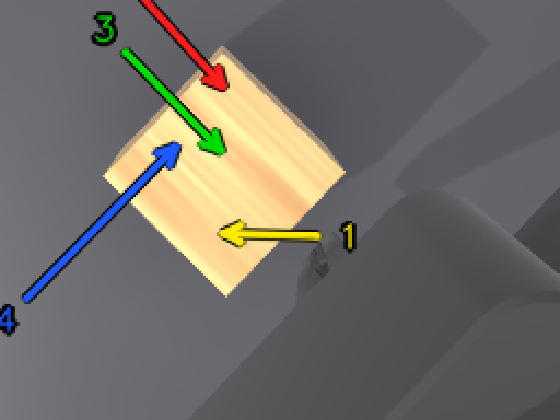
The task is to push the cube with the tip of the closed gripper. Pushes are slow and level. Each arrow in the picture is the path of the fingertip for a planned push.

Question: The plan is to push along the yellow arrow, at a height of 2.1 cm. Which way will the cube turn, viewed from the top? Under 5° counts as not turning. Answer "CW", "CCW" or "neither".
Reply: CW

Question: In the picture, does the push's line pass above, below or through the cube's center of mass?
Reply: Below it

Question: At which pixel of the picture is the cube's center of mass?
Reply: [224, 160]

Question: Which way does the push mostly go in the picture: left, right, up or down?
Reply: left
